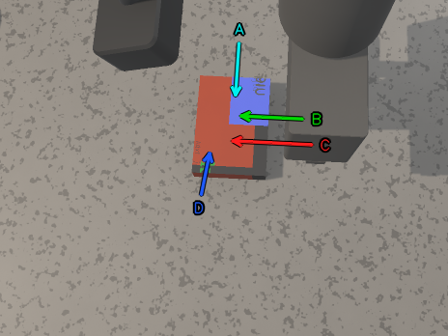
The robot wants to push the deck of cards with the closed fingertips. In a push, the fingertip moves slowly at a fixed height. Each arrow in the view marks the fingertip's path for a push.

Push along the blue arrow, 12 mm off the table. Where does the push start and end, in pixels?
From (201, 194) to (209, 153)

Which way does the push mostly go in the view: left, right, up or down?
up

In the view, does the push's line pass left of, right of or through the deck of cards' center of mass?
Left of it

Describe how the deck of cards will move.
It slides, and turns clockwise by about 10° (seen from above).
